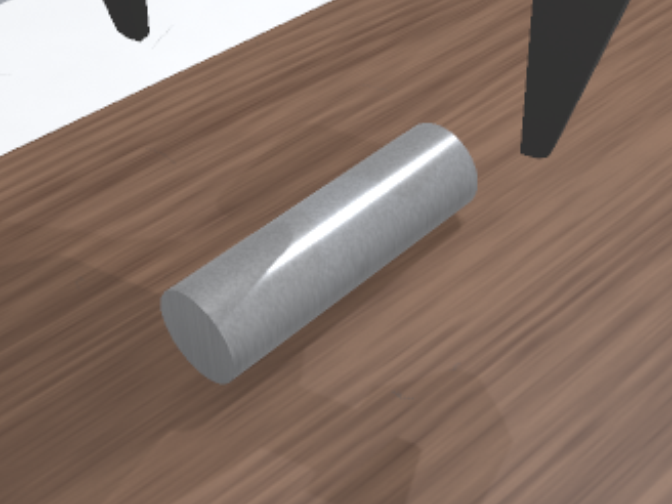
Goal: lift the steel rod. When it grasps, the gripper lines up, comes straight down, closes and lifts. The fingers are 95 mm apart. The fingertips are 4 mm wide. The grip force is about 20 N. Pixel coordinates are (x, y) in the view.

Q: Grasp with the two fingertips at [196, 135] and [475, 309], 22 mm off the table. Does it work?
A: No
